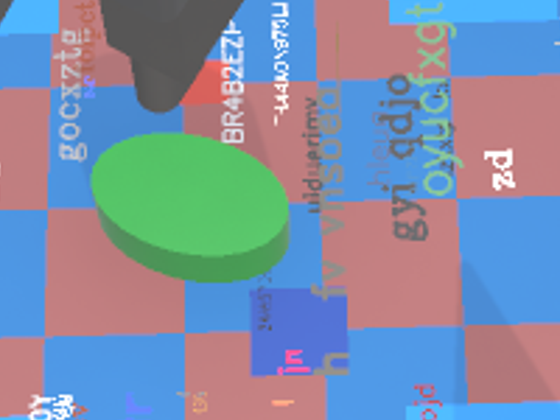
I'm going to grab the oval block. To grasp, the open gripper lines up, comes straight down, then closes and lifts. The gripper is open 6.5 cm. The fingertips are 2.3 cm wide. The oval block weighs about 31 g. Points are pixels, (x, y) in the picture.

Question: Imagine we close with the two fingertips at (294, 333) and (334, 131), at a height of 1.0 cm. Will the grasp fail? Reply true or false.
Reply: true
